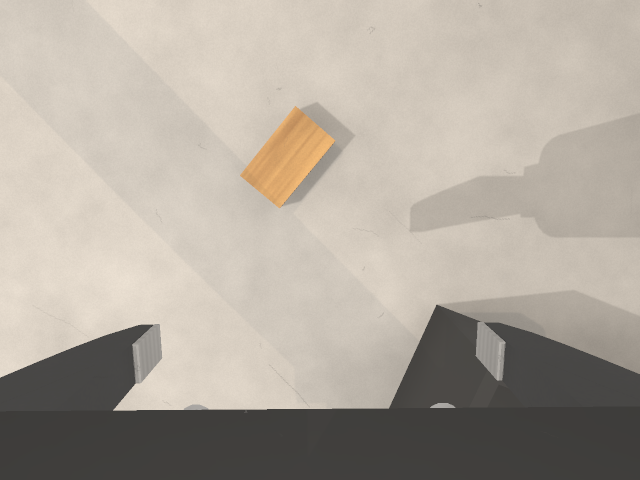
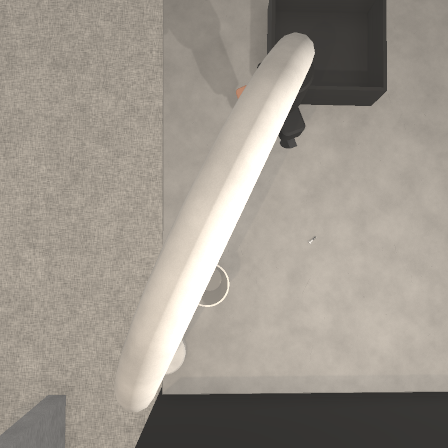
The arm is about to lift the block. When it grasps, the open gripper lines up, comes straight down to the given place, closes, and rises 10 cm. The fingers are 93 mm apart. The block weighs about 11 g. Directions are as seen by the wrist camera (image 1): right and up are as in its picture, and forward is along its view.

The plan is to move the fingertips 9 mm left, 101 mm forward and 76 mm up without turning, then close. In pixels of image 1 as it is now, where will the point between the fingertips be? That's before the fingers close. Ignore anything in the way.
(302, 154)

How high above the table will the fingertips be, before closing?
5 mm

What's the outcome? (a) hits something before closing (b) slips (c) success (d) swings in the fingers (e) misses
c

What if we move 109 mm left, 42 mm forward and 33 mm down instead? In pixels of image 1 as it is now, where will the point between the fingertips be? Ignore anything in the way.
(47, 396)

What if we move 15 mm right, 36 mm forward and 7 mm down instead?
(359, 336)
